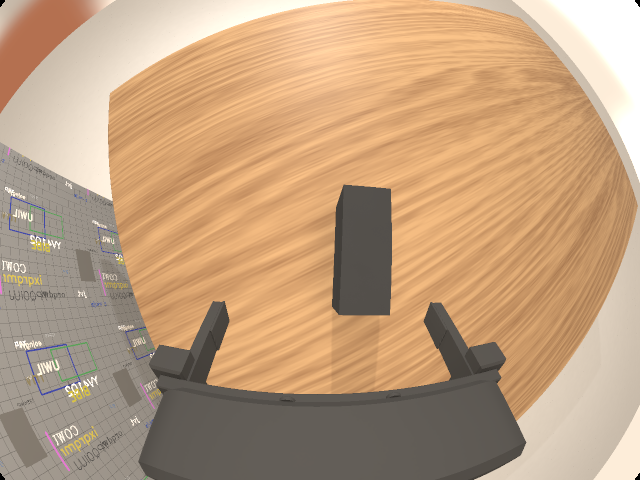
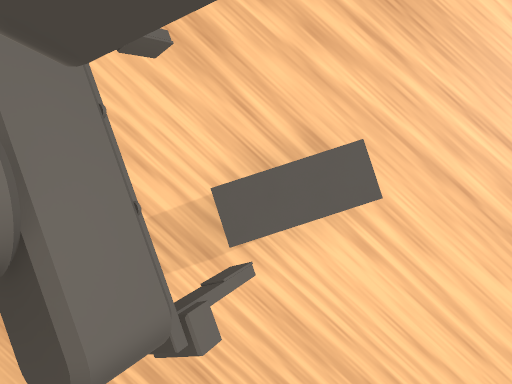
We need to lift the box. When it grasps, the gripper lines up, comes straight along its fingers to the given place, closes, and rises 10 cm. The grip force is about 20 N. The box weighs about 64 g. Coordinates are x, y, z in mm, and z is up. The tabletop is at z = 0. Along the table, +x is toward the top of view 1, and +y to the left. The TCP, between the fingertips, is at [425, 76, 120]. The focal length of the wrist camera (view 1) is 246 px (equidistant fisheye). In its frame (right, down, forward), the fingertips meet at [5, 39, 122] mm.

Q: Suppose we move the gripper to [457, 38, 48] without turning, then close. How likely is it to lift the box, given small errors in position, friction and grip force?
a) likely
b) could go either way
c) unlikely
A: a

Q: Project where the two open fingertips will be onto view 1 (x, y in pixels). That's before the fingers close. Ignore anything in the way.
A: [304, 262] and [428, 263]

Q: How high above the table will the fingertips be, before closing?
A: 48 mm
